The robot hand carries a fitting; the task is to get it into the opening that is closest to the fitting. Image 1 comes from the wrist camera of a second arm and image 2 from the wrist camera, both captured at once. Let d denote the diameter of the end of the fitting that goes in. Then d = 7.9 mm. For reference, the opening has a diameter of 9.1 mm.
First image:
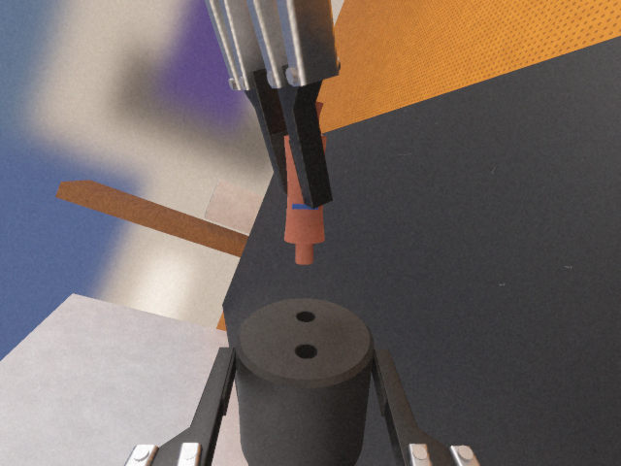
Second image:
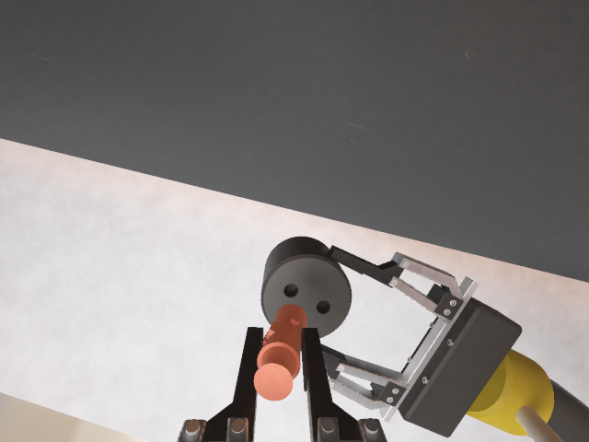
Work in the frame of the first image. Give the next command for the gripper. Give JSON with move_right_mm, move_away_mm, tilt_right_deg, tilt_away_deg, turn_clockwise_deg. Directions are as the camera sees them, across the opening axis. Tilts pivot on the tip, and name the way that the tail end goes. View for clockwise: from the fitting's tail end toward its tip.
{"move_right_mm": 1.5, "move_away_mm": 1.1, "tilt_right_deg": 1, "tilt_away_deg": -9, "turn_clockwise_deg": 0}
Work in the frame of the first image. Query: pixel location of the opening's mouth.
(305, 316)
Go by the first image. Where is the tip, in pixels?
(304, 262)
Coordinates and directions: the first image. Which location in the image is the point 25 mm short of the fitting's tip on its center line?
(304, 206)
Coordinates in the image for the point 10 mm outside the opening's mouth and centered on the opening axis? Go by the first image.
(306, 297)
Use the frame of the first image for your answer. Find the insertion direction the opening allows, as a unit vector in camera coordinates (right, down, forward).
[-0.03, 0.94, 0.34]
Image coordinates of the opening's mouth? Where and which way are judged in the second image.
(291, 290)
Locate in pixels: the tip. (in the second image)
(293, 312)
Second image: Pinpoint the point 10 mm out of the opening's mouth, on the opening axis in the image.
(291, 296)
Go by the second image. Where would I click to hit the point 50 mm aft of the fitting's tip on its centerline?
(280, 357)
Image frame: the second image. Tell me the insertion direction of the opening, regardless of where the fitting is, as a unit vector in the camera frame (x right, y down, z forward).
[-0.05, -0.16, 0.99]
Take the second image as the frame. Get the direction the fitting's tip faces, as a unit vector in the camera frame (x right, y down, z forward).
[0.10, -0.10, 0.99]
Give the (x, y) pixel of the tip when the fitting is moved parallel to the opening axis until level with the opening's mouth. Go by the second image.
(291, 293)
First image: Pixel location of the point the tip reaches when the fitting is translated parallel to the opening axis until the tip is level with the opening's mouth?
(302, 317)
